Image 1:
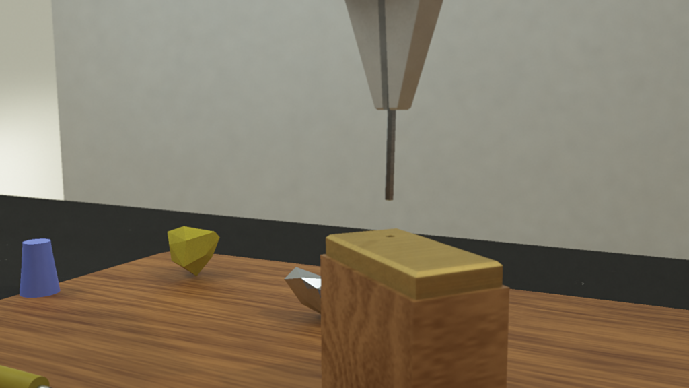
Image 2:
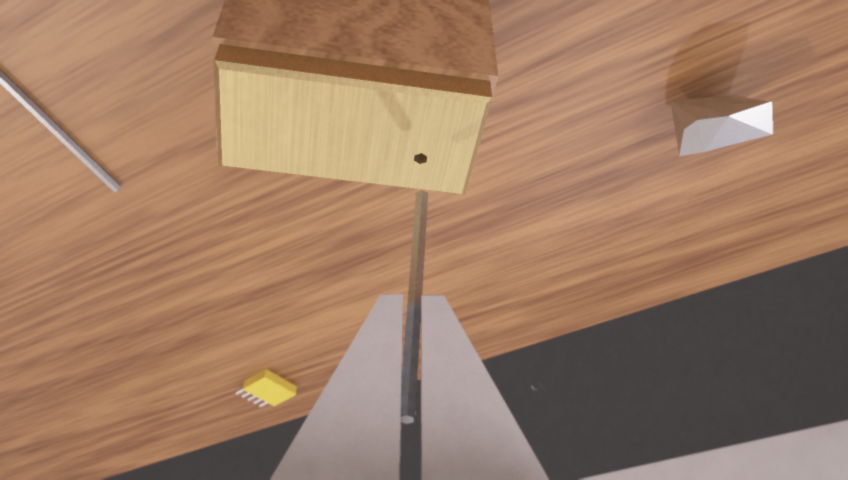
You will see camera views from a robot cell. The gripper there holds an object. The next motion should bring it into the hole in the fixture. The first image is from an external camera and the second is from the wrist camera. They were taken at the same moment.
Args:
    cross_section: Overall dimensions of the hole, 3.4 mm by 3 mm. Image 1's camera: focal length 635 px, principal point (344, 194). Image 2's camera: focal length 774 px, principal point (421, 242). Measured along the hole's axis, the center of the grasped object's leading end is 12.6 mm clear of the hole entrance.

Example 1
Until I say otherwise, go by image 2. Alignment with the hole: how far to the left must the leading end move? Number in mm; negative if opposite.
0.3
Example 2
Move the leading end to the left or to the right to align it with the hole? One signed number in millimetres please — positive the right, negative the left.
-0.3
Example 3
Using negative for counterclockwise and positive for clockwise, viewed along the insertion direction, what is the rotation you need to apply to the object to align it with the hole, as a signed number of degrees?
+8°
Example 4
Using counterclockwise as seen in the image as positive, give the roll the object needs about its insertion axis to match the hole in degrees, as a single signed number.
-8
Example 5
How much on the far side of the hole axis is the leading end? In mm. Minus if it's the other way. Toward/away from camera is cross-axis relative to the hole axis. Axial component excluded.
-0.4
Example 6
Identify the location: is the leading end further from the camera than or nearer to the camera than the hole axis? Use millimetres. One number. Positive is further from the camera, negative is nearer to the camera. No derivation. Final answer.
-0.4
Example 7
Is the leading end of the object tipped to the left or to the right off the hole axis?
right
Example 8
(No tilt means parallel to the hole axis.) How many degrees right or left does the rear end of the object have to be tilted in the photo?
3° right.
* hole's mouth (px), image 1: (390, 236)
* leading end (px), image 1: (388, 199)
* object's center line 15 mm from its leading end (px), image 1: (390, 156)
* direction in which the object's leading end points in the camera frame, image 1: [-0.02, 0.98, 0.17]
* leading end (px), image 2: (422, 194)
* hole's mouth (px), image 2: (420, 158)
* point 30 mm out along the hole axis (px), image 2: (420, 254)
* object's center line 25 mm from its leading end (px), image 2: (416, 280)
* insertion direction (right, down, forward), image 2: [0.00, -0.72, 0.69]
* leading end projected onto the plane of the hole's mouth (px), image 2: (422, 157)
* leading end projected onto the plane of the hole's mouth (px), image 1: (388, 236)
